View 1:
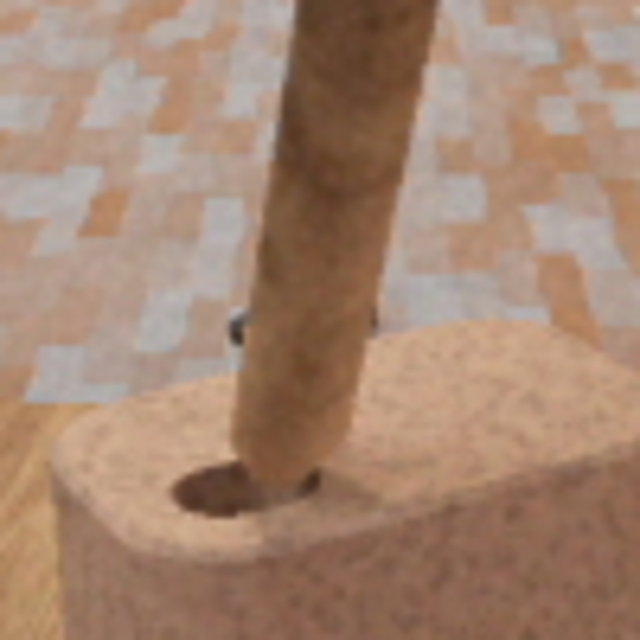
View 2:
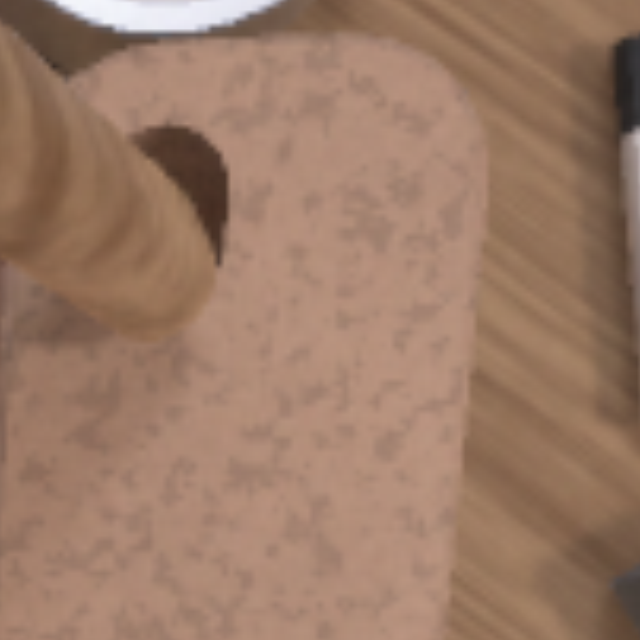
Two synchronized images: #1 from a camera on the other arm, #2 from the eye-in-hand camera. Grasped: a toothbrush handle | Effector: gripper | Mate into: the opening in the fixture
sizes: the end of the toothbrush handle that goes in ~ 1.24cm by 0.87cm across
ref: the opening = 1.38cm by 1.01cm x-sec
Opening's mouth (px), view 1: (245, 485)
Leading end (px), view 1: (284, 460)
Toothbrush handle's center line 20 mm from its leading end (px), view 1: (314, 296)
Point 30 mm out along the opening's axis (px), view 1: (230, 166)
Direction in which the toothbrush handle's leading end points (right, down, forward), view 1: [-0.12, 0.72, 0.68]
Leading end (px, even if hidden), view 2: (160, 270)
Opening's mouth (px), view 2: (157, 219)
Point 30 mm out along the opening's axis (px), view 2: (221, 104)
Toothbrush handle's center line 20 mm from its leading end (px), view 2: (83, 210)
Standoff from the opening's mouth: 1.3 mm
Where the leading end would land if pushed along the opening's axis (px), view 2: (157, 274)
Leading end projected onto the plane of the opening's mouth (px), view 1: (284, 473)

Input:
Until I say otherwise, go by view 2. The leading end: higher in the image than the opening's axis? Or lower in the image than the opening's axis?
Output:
Lower

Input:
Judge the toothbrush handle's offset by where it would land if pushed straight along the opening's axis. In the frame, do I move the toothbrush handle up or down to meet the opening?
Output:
up

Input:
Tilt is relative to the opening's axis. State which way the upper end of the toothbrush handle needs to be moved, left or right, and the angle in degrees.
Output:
Right, 22 degrees

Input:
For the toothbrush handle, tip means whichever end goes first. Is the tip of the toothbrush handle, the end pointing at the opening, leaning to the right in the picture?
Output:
Yes

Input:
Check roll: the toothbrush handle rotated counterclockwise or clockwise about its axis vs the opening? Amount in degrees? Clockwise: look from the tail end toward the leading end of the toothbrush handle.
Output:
27 degrees counterclockwise

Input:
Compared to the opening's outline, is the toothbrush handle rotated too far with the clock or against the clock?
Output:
against

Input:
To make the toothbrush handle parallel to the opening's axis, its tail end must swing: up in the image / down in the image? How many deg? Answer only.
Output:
1 degree down

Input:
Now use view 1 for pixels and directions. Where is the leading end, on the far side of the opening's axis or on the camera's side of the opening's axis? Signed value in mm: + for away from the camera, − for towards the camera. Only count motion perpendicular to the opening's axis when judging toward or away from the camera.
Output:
2.0

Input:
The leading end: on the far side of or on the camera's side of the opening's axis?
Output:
Far side

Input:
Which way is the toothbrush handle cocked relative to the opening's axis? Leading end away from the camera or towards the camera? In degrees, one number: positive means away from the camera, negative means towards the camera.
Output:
20
